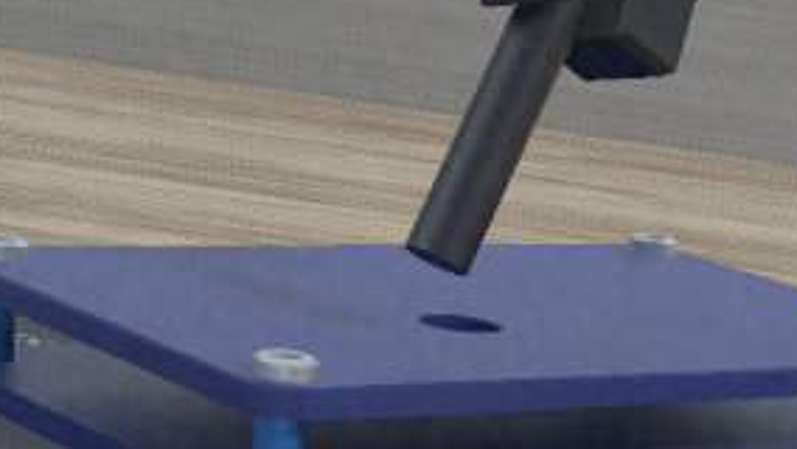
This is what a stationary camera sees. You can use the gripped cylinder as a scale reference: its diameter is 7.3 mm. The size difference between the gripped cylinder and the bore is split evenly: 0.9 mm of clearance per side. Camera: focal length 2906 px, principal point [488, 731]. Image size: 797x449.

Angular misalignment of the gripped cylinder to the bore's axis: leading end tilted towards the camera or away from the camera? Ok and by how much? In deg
towards, 19°
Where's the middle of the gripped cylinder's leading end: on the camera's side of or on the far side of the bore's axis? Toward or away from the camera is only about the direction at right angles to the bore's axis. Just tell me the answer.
camera's side
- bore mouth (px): [460, 323]
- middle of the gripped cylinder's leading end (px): [435, 260]
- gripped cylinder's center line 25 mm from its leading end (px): [534, 45]
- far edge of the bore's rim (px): [460, 315]
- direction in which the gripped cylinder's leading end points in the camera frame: [-0.42, 0.91, -0.02]
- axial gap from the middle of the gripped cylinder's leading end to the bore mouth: 8.3 mm
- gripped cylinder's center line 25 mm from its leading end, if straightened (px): [463, 18]
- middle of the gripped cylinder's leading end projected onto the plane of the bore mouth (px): [426, 338]
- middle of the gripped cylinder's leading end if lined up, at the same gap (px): [468, 247]
